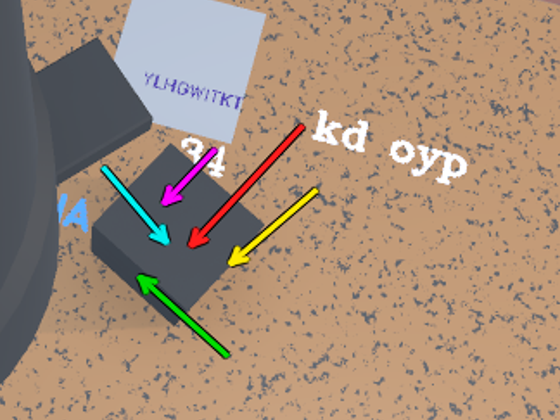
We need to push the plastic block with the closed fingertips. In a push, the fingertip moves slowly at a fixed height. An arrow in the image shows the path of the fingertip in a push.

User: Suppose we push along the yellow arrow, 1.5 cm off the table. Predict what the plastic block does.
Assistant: It slides, and turns clockwise by about 20° (seen from above).
